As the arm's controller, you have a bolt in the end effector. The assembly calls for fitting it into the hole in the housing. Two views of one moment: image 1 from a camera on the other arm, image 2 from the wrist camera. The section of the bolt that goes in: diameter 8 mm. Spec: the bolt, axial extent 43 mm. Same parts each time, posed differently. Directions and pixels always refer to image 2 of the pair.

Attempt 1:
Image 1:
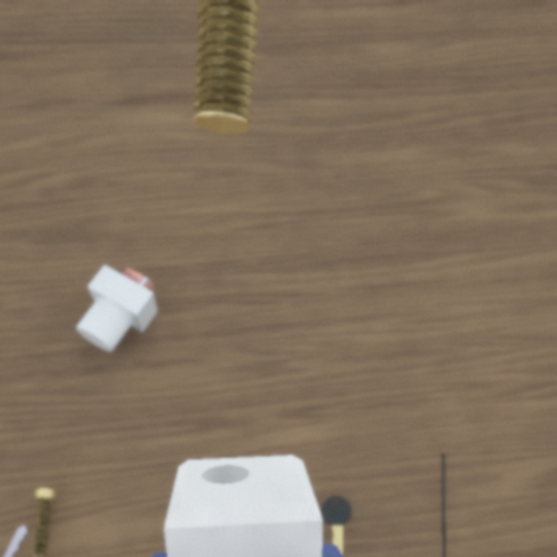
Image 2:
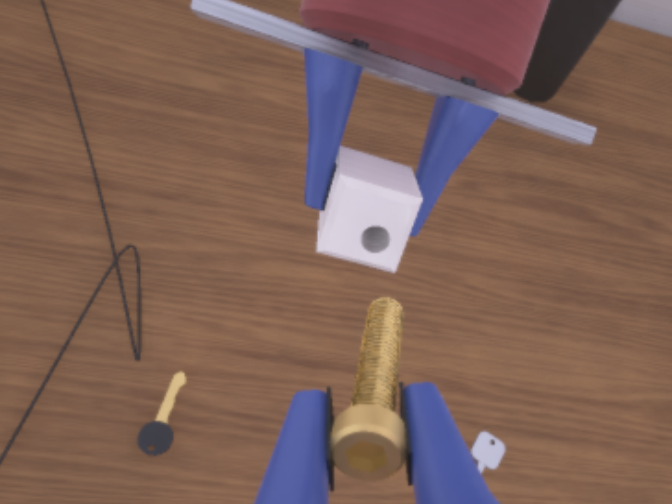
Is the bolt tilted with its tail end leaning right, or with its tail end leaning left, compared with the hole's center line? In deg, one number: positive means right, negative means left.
-8

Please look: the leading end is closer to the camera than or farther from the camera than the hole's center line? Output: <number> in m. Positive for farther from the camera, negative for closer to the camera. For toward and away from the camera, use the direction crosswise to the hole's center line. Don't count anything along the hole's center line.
-0.0065

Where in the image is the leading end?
(385,311)

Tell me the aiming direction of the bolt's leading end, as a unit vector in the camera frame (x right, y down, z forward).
[0.07, -0.49, 0.87]

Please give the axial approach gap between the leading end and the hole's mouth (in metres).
0.0549 m

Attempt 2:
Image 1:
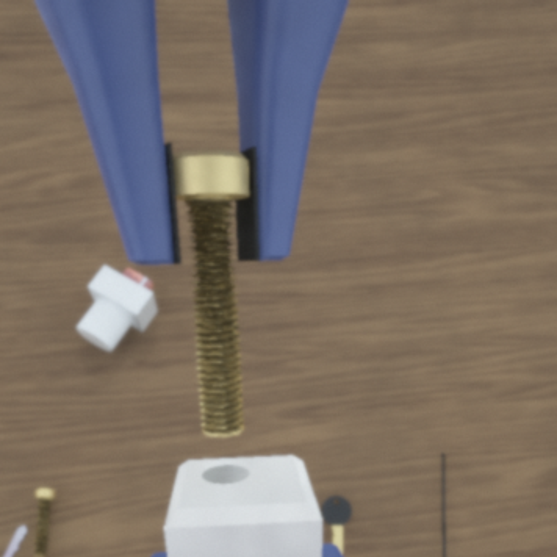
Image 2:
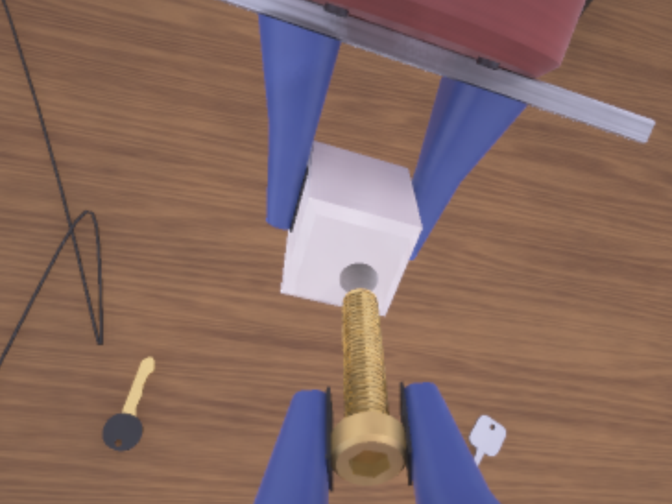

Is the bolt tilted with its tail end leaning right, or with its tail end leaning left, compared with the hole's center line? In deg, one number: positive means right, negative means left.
0

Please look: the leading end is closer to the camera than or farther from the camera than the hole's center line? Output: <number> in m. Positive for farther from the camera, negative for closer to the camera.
0.0000

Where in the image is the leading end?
(360,302)

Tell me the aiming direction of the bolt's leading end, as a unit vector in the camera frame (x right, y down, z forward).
[-0.07, -0.57, 0.82]

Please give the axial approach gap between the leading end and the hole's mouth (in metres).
0.0087 m
